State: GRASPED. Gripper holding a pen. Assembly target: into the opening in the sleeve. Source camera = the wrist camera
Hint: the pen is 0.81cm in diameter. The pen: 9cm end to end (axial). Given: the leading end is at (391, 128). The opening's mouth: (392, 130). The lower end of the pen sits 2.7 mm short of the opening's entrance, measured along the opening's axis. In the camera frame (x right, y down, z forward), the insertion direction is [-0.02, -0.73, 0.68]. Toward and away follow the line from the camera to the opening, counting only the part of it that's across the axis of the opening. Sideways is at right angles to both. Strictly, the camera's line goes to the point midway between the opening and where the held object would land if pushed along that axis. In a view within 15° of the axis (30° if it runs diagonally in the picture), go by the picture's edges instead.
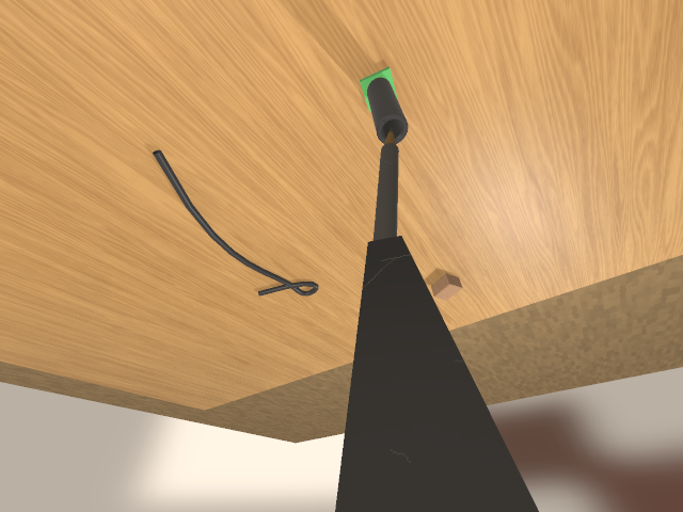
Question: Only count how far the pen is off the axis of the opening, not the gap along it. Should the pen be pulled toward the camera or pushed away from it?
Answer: pushed

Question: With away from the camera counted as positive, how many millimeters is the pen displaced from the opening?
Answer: -2 mm

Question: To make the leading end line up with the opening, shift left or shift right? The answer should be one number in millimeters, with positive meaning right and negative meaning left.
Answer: 0

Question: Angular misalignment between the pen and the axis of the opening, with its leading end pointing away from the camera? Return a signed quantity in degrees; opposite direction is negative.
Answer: -2

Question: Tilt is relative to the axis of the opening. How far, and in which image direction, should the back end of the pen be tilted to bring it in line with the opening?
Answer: 11° to the right

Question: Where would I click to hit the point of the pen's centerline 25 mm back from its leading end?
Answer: (389, 158)

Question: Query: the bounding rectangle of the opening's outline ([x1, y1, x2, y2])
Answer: [382, 120, 402, 139]

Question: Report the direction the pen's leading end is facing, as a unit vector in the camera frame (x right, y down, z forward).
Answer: [0.13, -0.79, 0.59]

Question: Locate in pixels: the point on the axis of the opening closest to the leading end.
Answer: (393, 132)

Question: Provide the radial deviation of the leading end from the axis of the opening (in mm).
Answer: 2
